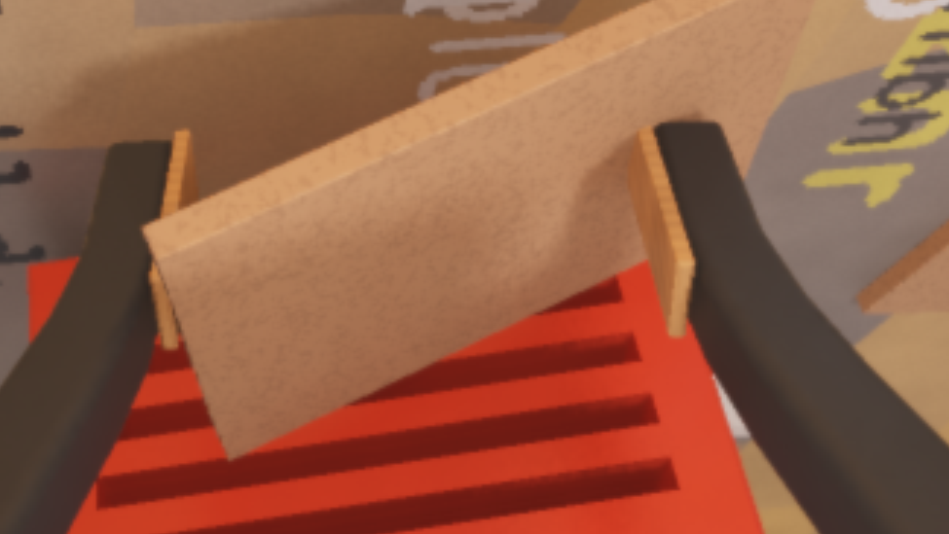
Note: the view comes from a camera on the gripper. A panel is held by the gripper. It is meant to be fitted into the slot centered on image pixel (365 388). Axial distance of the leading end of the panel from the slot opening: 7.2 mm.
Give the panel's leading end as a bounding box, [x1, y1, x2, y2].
[217, 198, 727, 461]
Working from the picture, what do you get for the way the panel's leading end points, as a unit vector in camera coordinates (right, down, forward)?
[0.09, 0.56, 0.83]
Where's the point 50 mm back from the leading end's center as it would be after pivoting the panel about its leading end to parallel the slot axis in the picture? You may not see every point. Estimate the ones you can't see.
x=499, y=100
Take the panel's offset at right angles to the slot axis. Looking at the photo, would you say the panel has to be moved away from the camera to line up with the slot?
No
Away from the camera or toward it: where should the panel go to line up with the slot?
Toward it
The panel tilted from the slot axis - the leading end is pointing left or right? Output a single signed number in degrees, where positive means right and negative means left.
0.0
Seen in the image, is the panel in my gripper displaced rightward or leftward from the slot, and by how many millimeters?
Rightward, 13.8 mm
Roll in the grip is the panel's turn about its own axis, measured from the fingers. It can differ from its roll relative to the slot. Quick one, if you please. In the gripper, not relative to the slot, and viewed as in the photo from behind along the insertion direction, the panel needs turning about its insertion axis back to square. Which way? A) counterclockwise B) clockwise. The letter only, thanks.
B
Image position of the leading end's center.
x=479, y=324
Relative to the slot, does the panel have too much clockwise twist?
No.
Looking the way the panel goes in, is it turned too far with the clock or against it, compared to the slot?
Against it
